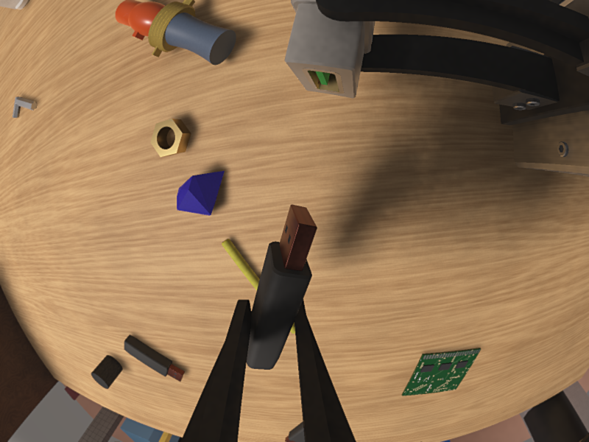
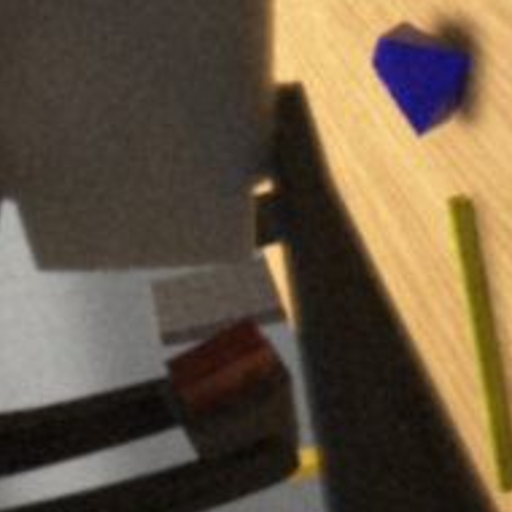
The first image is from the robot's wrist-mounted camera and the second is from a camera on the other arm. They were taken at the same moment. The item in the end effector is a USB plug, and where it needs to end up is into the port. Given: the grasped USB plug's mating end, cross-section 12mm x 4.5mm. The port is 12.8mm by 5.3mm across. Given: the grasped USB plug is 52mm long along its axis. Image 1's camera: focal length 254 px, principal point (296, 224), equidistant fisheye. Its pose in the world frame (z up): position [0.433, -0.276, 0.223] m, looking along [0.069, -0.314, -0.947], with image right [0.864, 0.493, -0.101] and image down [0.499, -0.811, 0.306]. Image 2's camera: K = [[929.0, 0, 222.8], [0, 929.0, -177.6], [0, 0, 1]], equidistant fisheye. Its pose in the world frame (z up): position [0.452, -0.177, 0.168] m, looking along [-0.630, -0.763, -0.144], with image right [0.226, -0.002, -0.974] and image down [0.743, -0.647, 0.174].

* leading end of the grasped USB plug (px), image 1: (303, 214)
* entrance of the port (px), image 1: (325, 82)
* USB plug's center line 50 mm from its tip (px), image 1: (260, 348)
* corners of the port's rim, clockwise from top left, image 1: (306, 69), (334, 73), (339, 92), (317, 88)
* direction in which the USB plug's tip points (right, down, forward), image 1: [0.27, -0.89, -0.37]
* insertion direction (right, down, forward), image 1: [0.19, -0.94, -0.27]
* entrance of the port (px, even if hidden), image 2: (143, 216)
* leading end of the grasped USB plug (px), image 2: (215, 352)
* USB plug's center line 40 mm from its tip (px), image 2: (244, 435)
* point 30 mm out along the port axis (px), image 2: (166, 355)
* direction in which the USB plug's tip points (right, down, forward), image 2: [-0.10, -0.79, -0.60]
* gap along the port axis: 30 mm
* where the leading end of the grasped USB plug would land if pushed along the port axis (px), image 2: (205, 214)
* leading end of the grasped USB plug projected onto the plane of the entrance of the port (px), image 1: (328, 89)
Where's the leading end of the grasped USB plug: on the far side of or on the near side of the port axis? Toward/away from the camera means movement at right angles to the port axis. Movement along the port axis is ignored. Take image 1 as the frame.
far side
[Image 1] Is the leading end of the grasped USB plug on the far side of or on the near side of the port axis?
far side
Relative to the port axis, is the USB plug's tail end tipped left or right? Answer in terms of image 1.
left
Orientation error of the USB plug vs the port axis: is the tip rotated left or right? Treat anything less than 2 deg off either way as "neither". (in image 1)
right
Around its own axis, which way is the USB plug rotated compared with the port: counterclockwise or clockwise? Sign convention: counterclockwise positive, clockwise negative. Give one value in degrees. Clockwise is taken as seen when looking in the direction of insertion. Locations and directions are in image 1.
-25
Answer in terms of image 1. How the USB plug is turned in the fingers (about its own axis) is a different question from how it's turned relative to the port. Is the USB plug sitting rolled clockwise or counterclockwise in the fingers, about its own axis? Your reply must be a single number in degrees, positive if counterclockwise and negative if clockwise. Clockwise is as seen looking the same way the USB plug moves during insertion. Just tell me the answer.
-6
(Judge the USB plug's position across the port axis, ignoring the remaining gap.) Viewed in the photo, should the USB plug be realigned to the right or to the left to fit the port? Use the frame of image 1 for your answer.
Left
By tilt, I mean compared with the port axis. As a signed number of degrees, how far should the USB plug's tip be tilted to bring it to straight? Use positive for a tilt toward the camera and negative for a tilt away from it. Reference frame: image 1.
-6°
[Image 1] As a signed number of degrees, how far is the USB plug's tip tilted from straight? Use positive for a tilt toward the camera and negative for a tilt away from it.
+6°
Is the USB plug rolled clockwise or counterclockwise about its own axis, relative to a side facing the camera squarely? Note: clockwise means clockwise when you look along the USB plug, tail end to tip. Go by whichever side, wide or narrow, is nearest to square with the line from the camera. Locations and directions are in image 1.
clockwise
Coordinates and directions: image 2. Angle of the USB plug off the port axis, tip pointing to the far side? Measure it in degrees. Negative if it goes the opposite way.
-6
